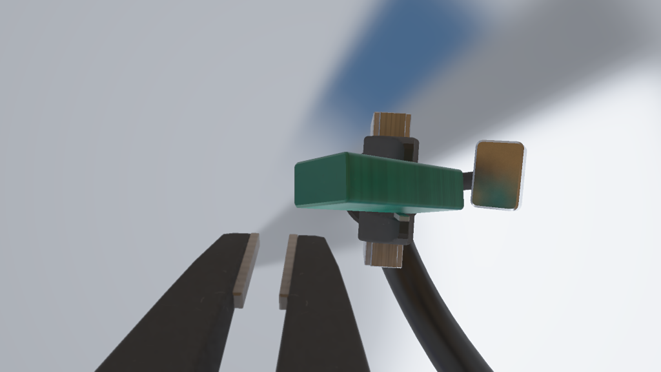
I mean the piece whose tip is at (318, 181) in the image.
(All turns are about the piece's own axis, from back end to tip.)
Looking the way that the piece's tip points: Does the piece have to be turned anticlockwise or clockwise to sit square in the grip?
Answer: Anticlockwise
